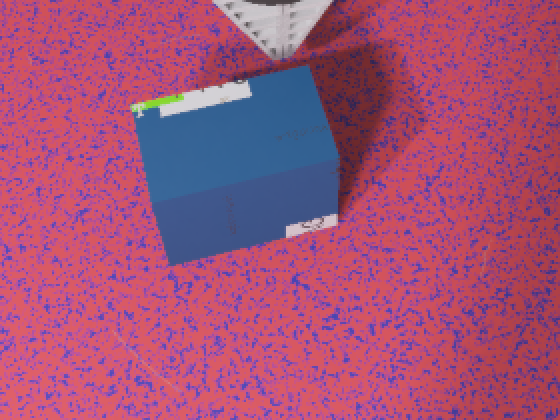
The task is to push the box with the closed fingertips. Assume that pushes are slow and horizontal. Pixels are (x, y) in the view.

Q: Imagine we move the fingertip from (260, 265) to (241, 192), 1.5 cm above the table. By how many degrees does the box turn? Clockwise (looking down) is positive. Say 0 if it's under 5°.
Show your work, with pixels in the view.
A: In the view, it goes mostly up.
The center of mass is at (237, 167). Projected to the push's height, it's at (240, 185).
The push's line passes through the center of mass.
Pushing up, through the center of mass, slides it with almost no turn.
Answer: 0
